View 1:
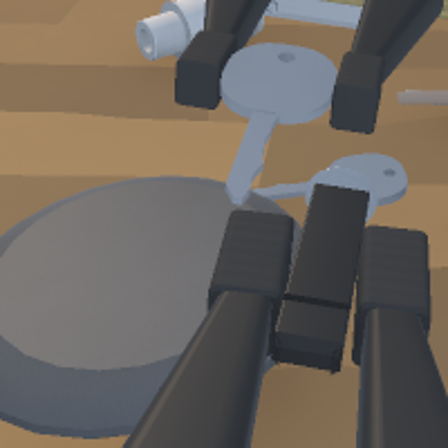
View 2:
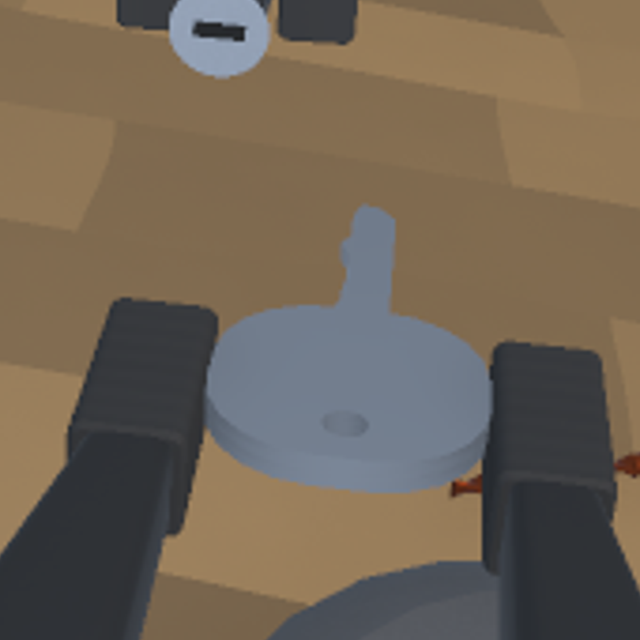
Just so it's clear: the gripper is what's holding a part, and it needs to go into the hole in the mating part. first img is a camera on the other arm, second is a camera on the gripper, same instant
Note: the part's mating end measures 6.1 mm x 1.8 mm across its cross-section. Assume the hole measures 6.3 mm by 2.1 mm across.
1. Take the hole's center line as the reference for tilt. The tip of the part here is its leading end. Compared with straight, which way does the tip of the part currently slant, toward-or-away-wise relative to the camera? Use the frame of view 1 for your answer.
Away from the camera

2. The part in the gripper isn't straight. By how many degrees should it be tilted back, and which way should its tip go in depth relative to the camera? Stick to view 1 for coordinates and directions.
7°, tip toward the camera

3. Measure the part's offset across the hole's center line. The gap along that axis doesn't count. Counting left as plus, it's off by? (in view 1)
17.4 mm

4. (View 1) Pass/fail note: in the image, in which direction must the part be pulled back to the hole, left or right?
Right

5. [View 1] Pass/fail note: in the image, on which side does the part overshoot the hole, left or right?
Left

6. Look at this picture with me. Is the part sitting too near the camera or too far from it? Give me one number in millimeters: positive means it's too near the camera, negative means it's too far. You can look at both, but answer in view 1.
-17.6 mm

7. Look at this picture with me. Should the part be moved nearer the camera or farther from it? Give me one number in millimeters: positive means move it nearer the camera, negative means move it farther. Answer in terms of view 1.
+17.6 mm
